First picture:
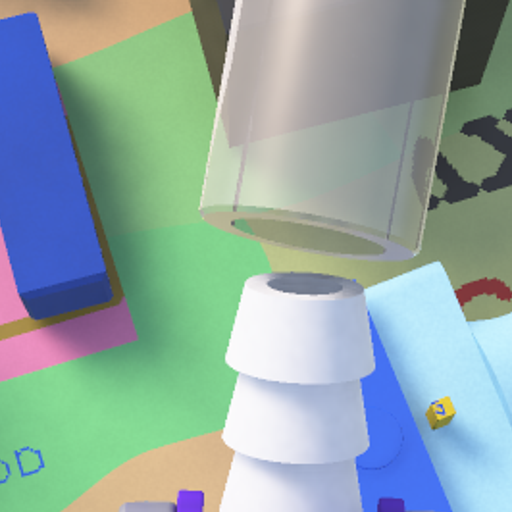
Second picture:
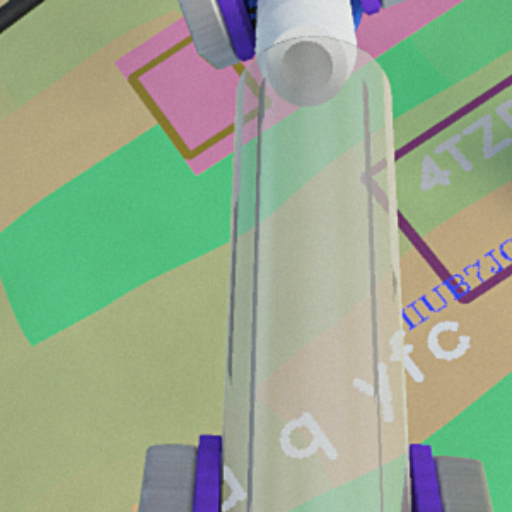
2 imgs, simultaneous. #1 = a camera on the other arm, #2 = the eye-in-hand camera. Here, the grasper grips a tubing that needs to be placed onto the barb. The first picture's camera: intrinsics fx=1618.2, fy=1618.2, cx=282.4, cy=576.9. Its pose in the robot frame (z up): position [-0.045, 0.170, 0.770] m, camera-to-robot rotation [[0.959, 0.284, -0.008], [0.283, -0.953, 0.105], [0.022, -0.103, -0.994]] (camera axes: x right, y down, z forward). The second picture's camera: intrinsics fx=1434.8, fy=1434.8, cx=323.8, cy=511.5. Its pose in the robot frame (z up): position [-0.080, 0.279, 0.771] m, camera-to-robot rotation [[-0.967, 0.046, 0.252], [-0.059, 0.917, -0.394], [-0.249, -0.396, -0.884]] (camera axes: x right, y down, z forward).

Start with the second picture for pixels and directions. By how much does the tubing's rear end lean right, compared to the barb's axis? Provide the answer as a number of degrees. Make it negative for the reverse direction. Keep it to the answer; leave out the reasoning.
-2.2

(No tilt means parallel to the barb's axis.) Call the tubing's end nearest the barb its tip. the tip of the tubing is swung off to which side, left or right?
right

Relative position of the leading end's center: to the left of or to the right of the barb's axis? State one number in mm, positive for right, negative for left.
0.4

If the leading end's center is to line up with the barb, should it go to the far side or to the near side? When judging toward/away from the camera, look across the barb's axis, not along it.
Near side

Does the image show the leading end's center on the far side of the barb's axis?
Yes

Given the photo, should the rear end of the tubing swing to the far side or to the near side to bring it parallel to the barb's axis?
Near side

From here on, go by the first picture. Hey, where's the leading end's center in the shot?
(308, 237)

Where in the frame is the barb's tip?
(304, 285)

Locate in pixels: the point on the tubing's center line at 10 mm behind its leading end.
(338, 66)

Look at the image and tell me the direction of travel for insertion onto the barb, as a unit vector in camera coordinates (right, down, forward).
[-0.05, 0.92, 0.40]

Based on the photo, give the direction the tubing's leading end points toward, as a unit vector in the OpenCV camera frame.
[-0.18, 0.98, 0.06]

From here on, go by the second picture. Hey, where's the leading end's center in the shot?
(313, 98)

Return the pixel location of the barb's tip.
(307, 66)

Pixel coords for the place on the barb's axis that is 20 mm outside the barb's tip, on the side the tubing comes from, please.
(311, 153)

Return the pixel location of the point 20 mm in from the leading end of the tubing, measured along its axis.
(314, 272)

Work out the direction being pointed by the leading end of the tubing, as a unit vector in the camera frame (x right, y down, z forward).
[-0.01, -0.83, 0.56]

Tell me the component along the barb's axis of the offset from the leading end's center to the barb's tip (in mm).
2.4

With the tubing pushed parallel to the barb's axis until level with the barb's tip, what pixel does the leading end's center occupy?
(313, 89)

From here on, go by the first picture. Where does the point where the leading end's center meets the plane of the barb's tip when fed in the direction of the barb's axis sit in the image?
(306, 278)

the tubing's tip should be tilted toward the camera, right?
no
